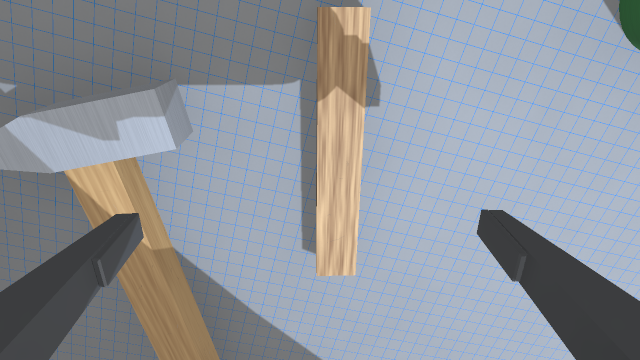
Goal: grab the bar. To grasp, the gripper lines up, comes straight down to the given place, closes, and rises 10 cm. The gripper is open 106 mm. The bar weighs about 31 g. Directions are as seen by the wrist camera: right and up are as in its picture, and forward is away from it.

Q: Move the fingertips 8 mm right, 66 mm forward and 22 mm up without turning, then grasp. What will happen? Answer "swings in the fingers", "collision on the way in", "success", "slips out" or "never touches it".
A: success
